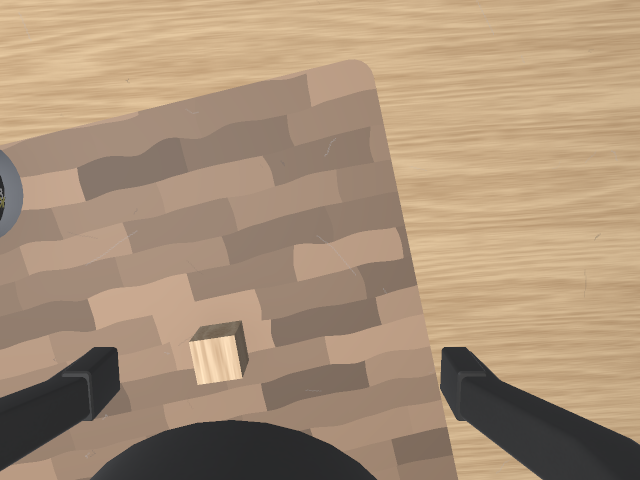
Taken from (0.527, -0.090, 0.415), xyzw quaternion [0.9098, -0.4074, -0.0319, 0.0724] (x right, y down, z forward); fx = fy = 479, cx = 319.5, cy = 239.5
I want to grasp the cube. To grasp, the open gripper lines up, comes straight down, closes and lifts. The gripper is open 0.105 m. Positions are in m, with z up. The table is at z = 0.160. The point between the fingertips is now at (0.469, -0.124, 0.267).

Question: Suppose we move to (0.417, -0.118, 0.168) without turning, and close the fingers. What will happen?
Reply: It's held firmly, and lifts cleanly.

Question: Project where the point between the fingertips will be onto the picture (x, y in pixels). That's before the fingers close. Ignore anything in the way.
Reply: (223, 350)

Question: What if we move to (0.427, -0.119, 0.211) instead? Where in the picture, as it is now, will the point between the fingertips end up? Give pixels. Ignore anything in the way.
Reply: (221, 374)

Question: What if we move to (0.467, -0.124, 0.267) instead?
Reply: (277, 371)

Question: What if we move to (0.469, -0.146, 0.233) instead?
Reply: (328, 367)

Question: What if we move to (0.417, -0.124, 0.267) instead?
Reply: (180, 476)
